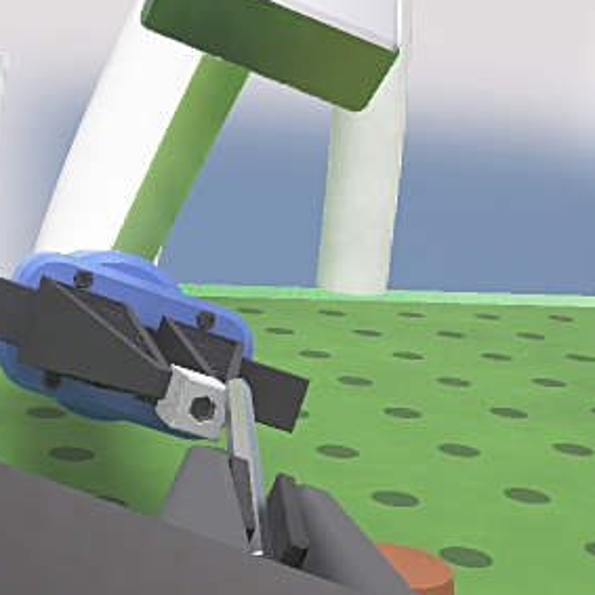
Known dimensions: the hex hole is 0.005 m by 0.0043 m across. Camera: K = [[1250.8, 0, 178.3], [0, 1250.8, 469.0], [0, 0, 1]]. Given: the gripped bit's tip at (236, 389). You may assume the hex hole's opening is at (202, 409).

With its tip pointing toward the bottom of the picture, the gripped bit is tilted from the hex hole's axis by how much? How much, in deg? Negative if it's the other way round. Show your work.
Tip at (236, 389)
50 mm back along its center line: (246, 484)
If it were straight, that would be at (303, 431)
The difference has a component of 53.1 px toward the bottom of the picture
At about 7.16 px/mm, that's 53.1 / 7.16 = 7.4 mm
Its rear end leans asin(7.4 / 50) = 9° that way, so its tip points toward the top of the picture
=> -9

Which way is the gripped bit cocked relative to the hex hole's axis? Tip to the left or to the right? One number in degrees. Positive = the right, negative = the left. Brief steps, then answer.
Tip at (236, 389)
50 mm back along its center line: (246, 484)
If it were straight, that would be at (303, 431)
The difference has a component of 55.2 px to the left
At about 7.12 px/mm, that's 55.2 / 7.12 = 7.8 mm
Its rear end leans asin(7.8 / 50) = 9° that way, so its tip points to the right
=> +9

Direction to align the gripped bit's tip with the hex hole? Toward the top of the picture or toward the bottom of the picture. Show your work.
Tip at (236, 389), hex hole at (202, 409)
Gap along the axis ≈ 3.9 mm
Pushed straight in, it lands at (232, 387)
Its miss has a component of 21.9 px toward the top of the picture
Scale that way ≈ 5.55 px/mm
Offset = 21.9 / 5.55 = 3.9 mm
=> Down

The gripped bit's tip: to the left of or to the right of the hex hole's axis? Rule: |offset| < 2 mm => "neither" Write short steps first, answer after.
Tip at (236, 389), hex hole at (202, 409)
Gap along the axis ≈ 3.9 mm
Pushed straight in, it lands at (232, 387)
Its miss has a component of 29.8 px to the right
Scale that way ≈ 5.51 px/mm
Offset = 29.8 / 5.51 = 5.4 mm
=> Right

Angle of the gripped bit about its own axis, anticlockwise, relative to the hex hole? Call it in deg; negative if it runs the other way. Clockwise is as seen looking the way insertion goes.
-2

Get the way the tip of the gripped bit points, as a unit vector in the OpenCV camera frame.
[0.02, -0.32, 0.95]

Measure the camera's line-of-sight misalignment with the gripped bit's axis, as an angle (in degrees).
15°

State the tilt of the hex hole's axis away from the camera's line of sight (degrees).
12°

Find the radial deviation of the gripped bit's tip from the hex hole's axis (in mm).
6.7 mm
